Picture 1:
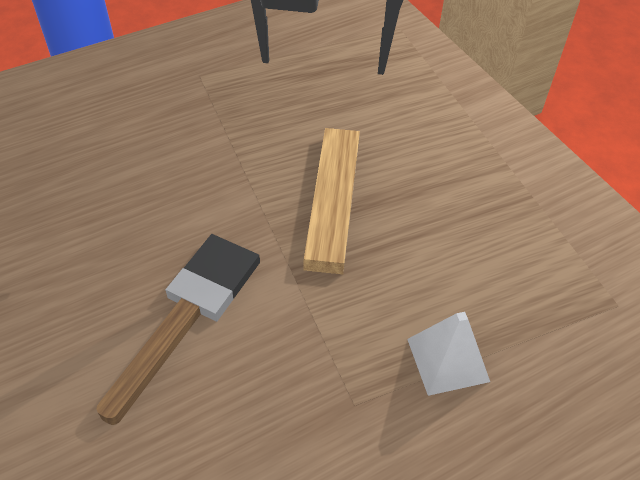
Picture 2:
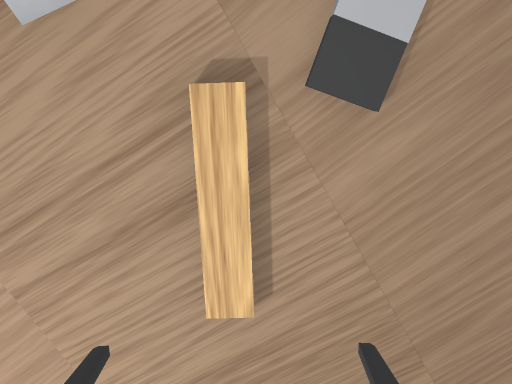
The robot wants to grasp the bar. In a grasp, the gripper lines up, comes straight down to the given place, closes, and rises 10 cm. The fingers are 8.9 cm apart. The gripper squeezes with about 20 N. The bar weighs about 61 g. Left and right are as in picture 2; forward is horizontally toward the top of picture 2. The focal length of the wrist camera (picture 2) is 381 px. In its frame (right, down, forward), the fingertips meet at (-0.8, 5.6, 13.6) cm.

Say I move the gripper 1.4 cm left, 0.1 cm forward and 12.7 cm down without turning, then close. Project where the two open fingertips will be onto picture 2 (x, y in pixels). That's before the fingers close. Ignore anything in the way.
(159, 226) and (290, 224)

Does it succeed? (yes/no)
no
